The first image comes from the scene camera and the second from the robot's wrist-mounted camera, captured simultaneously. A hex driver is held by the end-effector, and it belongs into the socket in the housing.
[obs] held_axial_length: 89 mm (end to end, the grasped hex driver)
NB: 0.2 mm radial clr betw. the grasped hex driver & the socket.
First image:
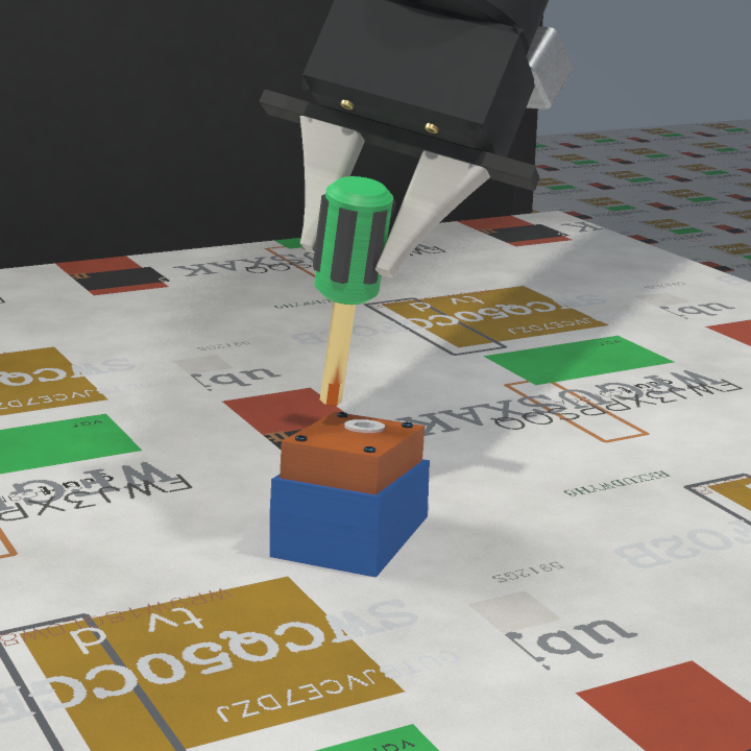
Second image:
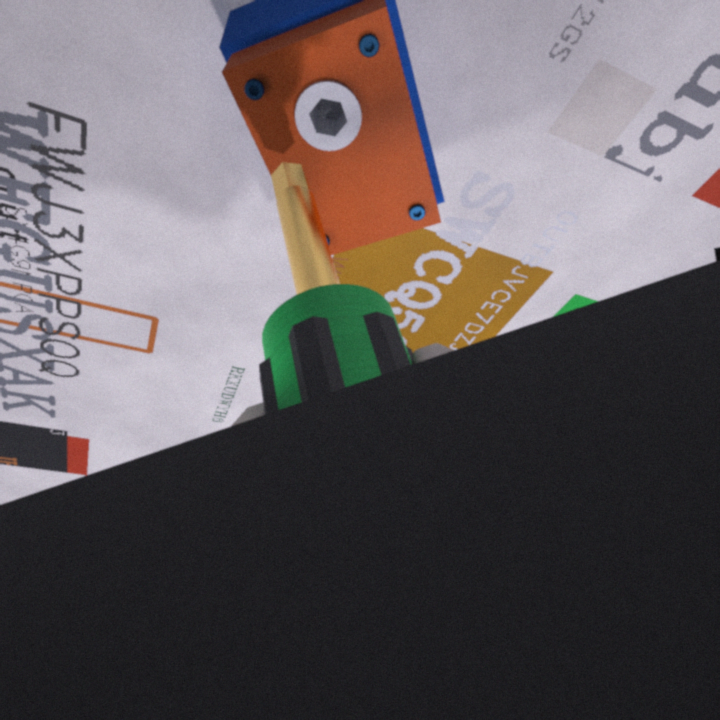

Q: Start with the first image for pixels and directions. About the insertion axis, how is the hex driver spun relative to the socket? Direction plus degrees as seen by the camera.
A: CW 3°
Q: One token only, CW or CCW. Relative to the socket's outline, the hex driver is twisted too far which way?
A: CW
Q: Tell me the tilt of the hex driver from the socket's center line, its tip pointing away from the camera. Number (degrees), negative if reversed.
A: +15
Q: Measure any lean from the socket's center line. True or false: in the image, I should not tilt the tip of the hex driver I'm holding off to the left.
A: True
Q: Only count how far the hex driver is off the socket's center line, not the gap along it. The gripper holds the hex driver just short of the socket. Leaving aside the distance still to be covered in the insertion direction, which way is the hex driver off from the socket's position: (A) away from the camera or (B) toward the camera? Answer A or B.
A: B
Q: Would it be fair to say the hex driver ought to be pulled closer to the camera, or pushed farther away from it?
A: pushed
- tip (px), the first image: (330, 401)
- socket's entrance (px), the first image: (364, 424)
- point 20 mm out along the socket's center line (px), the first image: (368, 374)
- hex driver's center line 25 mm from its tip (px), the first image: (338, 344)
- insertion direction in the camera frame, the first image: [-0.06, 0.97, 0.21]
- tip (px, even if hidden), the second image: (288, 176)
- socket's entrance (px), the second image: (328, 117)
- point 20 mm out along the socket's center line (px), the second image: (325, 153)
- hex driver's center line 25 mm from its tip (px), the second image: (306, 245)
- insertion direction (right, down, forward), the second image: [-0.01, -0.70, 0.72]
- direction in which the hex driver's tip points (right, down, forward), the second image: [-0.23, -0.78, 0.58]
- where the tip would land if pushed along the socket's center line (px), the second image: (291, 160)
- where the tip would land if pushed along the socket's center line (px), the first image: (329, 423)
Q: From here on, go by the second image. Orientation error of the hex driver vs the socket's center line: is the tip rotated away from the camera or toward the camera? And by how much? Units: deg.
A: 6 degrees toward
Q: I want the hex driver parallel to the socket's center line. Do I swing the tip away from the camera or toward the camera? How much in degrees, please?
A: 6 degrees away
